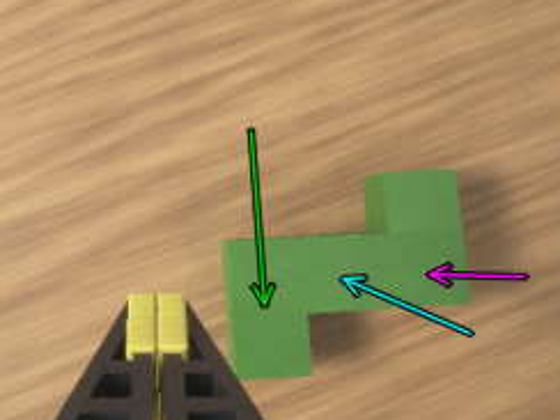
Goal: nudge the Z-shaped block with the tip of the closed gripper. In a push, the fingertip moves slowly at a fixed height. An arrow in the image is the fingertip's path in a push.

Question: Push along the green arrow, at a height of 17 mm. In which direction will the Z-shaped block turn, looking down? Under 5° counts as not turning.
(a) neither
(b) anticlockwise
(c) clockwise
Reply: b
